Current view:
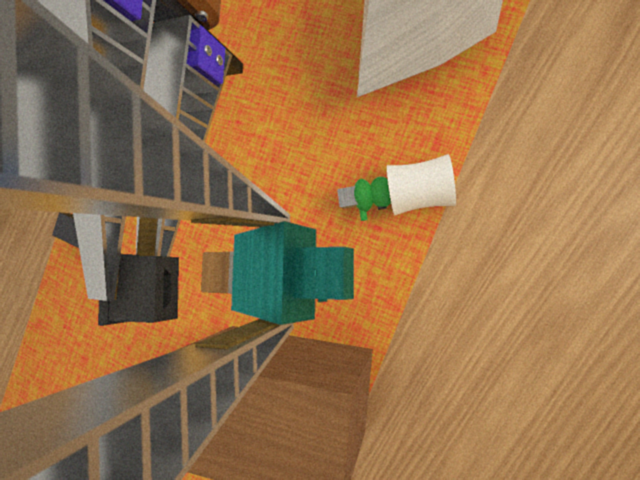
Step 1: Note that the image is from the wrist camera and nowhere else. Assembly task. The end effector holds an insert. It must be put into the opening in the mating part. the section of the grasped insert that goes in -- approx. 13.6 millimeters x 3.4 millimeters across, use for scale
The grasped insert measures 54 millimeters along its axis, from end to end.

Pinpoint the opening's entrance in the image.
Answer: (167, 288)
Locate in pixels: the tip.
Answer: (205, 272)
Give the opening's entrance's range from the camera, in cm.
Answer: 14.5 cm
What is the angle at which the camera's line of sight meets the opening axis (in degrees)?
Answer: 48
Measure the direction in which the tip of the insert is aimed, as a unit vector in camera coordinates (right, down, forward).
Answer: [-0.88, 0.04, 0.47]
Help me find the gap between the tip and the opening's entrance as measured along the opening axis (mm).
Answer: 14
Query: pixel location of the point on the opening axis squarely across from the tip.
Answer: (199, 288)
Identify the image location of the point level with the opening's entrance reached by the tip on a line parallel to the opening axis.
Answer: (173, 272)
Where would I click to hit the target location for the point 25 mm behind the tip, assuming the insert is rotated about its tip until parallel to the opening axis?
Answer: (270, 271)
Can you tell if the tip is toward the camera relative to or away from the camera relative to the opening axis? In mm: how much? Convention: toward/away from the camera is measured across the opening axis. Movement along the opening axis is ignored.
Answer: 3 mm away
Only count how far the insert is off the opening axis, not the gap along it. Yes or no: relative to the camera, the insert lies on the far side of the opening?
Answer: Yes
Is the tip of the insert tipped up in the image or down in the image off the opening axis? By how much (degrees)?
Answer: 1° up
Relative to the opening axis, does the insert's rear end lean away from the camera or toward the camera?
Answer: Toward
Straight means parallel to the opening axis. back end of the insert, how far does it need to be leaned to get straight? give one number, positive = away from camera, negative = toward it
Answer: +8°
